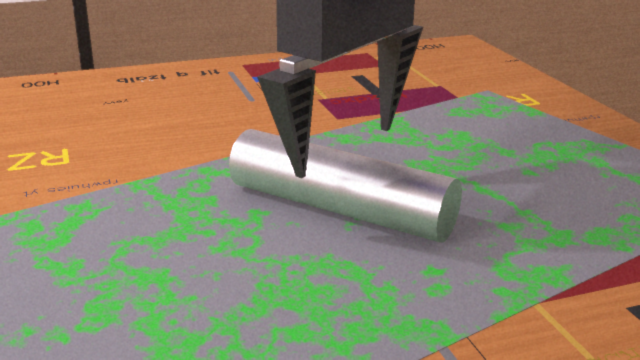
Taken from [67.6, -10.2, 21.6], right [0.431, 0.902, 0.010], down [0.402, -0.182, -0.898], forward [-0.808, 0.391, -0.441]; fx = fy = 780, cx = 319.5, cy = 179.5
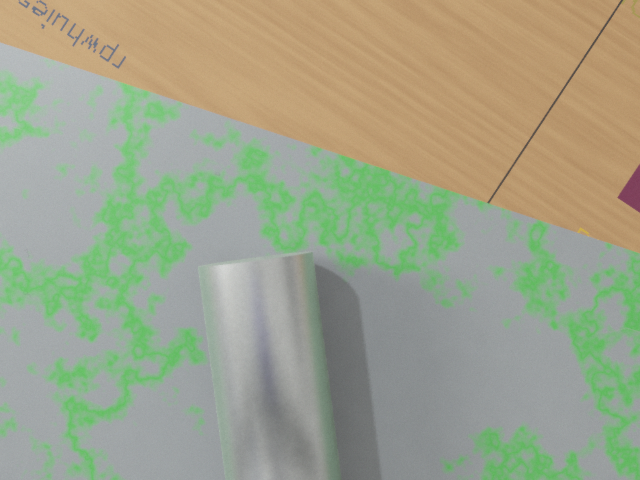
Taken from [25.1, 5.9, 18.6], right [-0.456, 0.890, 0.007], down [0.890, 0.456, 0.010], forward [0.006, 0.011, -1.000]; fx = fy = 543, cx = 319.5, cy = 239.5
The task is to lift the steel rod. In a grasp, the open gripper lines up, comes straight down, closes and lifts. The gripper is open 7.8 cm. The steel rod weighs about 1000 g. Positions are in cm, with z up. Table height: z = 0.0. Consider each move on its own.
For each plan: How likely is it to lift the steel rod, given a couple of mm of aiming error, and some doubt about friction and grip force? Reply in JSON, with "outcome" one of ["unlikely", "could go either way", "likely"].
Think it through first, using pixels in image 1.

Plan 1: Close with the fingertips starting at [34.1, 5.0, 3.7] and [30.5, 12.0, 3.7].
Open fingertips: [303, 175] and [383, 130]
Their height above the table: 3.7 cm
Way in: clear.
Between the pads: nothing. They close 0.2 cm short of it.
Answer: {"outcome": "unlikely"}

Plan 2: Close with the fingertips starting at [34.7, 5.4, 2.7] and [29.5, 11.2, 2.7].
Open fingertips: [315, 196] and [364, 142]
Their height above the table: 2.7 cm
Way in: clear.
The fingers overlap it by 0.8 cm from their tips.
They meet a corner or a slope.
That's too steep for friction to hold.
Answer: {"outcome": "unlikely"}
